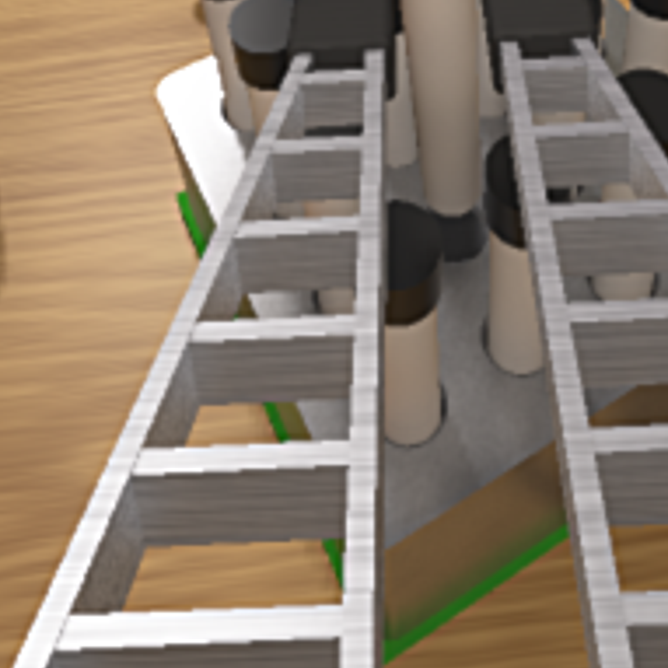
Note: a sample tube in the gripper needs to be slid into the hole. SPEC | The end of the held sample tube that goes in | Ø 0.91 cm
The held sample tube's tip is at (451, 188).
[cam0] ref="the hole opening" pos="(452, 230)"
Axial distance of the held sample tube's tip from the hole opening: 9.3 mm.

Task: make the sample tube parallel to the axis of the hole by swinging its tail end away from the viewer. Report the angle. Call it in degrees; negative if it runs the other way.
7

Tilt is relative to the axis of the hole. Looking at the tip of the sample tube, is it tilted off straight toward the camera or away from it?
Away

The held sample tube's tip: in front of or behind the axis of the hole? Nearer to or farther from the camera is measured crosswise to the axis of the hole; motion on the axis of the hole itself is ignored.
behind

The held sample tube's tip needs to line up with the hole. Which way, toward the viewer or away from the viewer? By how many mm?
toward, 1.5 mm

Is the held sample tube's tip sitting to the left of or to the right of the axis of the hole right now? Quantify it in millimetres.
0.0 mm
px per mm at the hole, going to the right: 6.4
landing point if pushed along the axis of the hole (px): (452, 220)
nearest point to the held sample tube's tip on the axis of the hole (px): (452, 197)
